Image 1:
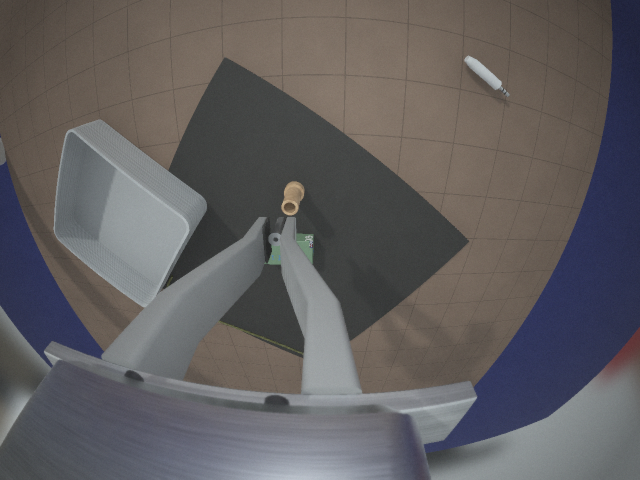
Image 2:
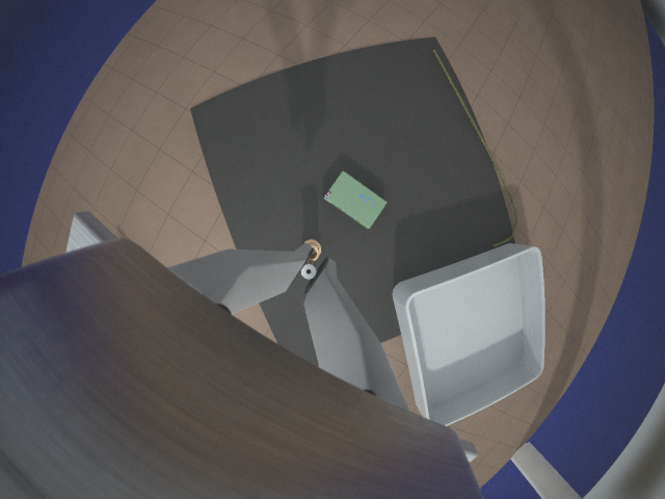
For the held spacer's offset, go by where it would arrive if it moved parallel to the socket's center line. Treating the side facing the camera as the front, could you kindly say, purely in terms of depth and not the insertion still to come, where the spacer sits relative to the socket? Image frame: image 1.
In front of it
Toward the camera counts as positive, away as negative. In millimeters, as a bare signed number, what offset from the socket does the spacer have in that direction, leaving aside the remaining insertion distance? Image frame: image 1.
2.8
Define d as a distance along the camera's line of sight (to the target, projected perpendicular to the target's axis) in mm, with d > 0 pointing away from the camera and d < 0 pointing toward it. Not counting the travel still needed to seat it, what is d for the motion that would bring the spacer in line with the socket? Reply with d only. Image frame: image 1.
2.8
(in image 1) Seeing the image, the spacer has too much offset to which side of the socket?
The left
